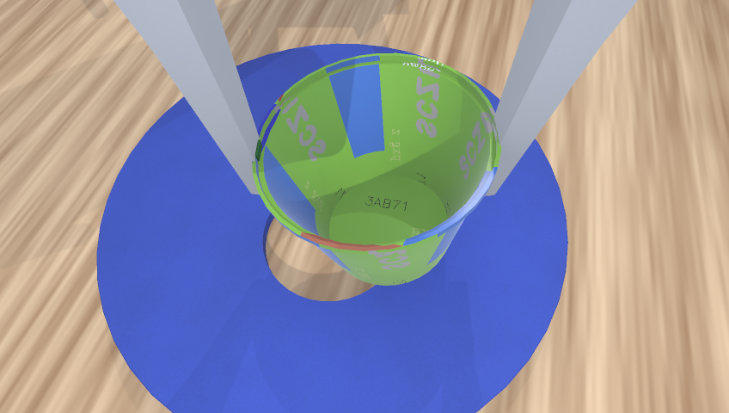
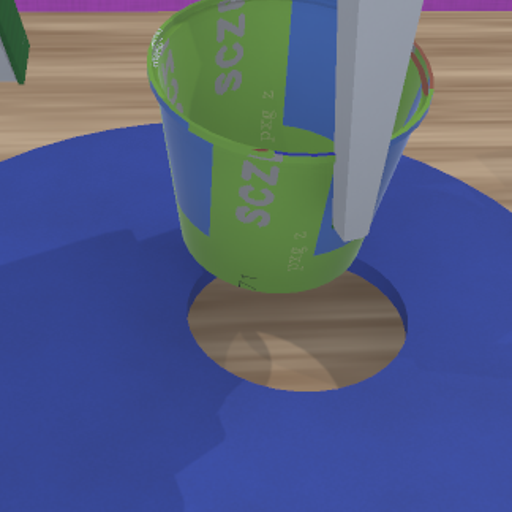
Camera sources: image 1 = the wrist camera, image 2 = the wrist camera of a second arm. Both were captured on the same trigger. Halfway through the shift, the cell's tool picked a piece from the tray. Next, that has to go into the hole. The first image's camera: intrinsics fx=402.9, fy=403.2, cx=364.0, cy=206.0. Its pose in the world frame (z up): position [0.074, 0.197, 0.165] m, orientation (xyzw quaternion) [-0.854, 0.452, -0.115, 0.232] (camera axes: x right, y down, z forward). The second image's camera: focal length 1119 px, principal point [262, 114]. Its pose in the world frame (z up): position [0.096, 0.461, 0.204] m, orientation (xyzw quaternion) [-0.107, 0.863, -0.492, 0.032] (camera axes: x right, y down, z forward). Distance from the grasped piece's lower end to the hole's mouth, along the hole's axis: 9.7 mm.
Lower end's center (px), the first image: [387, 226]
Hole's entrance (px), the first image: [331, 234]
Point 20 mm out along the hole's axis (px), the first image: [326, 209]
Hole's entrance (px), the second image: [297, 311]
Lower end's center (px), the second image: [271, 226]
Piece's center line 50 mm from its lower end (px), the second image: [290, 68]
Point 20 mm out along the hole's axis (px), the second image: [303, 246]
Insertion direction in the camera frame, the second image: [-0.05, 0.86, 0.51]
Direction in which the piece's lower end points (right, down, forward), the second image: [-0.08, 0.79, 0.61]
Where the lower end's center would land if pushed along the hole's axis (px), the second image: [269, 256]
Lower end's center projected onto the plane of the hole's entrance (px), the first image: [387, 237]

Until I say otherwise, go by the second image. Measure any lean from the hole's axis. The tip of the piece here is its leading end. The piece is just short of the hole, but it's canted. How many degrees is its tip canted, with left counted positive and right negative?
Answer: +2.4°

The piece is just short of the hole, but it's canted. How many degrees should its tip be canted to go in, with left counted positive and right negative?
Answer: -2.4°

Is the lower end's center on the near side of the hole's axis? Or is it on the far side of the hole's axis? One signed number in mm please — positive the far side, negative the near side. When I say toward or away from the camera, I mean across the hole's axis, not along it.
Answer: 20.7

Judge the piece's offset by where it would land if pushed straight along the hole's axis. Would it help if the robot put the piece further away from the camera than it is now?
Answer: No

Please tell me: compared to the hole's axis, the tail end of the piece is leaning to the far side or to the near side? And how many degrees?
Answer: Near side, 6.4 degrees

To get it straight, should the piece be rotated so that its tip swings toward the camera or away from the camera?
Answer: Toward the camera

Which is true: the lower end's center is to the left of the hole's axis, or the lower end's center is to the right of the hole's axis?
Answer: Left

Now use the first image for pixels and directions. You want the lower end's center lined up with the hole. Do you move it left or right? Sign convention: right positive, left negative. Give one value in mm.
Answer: -22.0

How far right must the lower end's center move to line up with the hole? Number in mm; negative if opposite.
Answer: -22.0
